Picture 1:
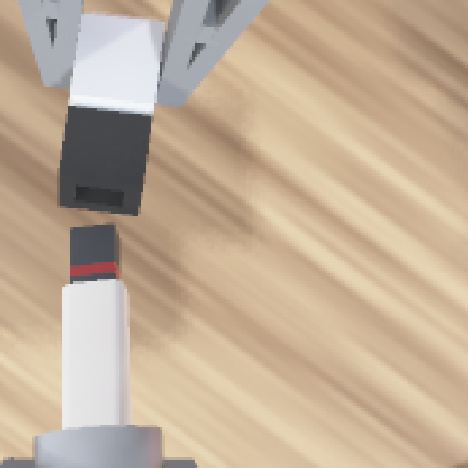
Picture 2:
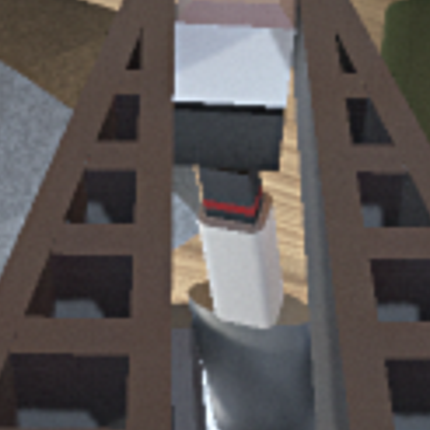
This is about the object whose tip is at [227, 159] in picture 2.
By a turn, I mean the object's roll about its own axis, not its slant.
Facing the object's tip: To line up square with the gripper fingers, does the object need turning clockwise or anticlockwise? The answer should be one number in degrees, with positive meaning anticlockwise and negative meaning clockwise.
14
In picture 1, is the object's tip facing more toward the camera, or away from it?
away
